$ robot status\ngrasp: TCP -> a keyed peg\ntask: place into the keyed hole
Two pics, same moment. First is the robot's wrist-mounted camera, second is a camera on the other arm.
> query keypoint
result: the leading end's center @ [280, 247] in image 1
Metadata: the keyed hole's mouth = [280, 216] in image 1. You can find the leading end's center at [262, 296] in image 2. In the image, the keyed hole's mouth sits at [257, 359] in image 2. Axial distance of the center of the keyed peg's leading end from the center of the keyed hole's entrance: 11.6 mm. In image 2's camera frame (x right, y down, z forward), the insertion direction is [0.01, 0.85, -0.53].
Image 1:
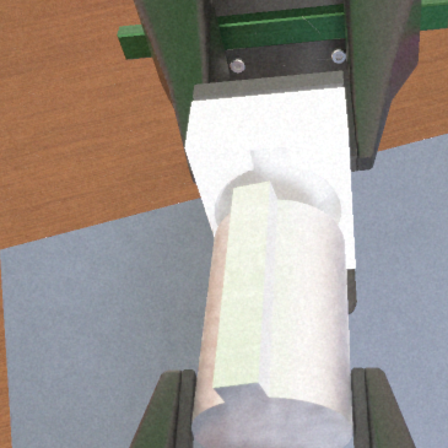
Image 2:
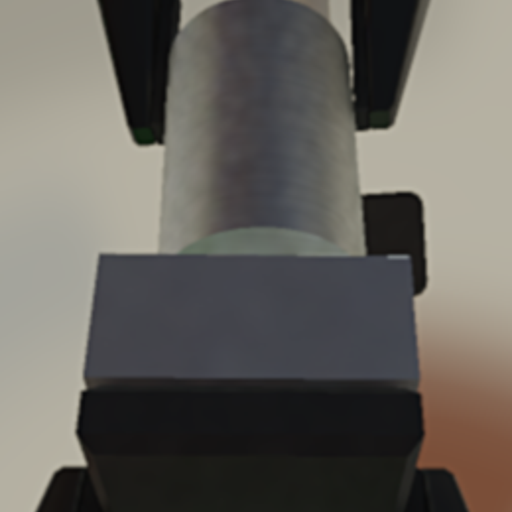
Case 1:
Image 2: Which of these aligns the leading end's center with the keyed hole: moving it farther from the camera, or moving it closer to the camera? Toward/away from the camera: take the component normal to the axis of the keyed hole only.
Closer
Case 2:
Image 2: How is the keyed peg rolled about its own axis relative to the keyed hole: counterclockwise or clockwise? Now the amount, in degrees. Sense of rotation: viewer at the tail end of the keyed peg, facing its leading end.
Counterclockwise, 9°
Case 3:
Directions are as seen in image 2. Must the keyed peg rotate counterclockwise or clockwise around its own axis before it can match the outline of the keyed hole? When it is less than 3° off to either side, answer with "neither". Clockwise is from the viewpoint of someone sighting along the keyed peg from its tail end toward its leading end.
Clockwise
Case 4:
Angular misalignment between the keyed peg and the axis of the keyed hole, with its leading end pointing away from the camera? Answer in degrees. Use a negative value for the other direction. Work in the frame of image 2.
0
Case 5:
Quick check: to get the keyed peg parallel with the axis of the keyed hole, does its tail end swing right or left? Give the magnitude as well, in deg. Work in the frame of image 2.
Right, 1°
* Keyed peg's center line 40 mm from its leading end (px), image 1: [273, 413]
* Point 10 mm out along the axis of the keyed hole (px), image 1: [279, 248]
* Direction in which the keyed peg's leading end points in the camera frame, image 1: [0.00, -0.82, 0.57]
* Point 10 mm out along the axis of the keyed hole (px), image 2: [259, 295]
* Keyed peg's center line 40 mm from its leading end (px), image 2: [260, 89]
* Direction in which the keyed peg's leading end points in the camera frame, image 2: [0.03, 0.85, -0.52]
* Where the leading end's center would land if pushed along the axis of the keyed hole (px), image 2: [261, 368]
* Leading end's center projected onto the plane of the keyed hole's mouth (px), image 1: [280, 209]
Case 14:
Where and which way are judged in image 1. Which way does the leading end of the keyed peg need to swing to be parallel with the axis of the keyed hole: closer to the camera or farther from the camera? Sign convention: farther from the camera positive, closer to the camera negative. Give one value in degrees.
1
